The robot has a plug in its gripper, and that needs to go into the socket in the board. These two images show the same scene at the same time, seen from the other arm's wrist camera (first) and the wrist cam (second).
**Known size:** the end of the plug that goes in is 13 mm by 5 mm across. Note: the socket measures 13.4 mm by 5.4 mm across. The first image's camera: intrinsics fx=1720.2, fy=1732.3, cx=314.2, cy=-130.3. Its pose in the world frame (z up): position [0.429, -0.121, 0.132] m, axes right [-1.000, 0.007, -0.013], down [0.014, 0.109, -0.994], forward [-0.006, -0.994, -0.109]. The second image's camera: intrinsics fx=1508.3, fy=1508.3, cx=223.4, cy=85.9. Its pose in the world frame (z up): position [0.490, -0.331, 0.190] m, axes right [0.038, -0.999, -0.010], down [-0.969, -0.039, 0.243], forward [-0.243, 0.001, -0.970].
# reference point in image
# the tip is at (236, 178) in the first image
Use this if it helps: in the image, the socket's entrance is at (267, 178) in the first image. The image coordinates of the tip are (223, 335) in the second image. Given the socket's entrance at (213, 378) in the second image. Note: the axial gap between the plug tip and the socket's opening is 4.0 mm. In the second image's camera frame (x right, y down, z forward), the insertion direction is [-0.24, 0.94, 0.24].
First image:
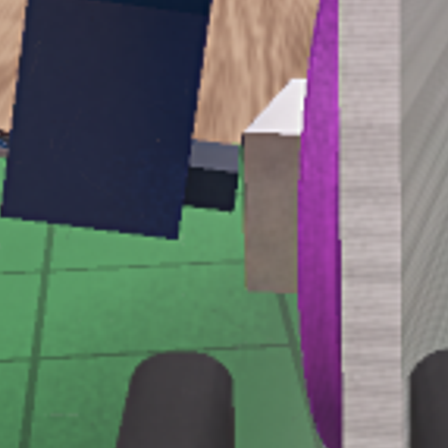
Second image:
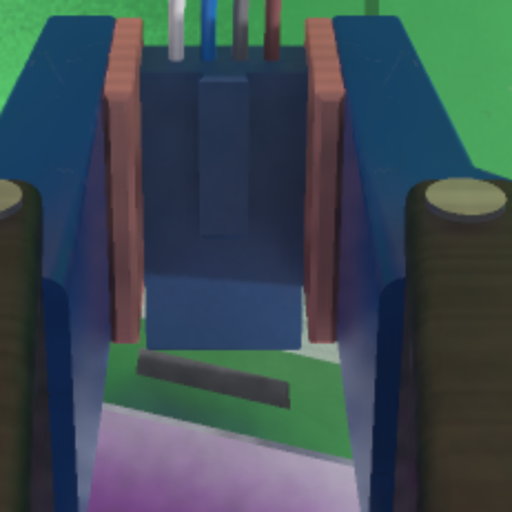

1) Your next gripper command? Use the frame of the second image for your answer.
Swing the plug's back end 13° right and 11° away from the camera, pivoting on its tip. Then guide it straight in.
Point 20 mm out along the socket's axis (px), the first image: (115, 172)
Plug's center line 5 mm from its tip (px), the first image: (197, 172)
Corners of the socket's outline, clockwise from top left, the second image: (139, 347), (288, 382), (290, 409), (135, 373)
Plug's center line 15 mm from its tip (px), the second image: (223, 178)
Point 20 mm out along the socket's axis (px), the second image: (271, 161)
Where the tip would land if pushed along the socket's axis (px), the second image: (212, 377)
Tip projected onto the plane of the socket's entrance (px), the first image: (267, 179)
